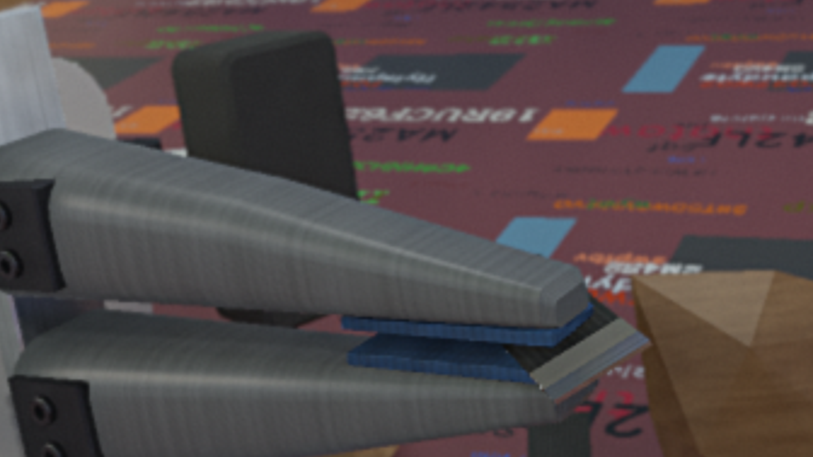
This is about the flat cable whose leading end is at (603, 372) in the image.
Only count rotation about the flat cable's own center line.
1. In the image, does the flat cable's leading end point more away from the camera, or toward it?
Toward
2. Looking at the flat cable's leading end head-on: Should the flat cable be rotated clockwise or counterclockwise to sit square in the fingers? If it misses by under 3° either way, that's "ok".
Clockwise
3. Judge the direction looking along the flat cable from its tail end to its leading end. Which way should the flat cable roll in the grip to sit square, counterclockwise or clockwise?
Counterclockwise
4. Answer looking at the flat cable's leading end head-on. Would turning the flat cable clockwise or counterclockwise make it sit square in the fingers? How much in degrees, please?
Clockwise, 19°
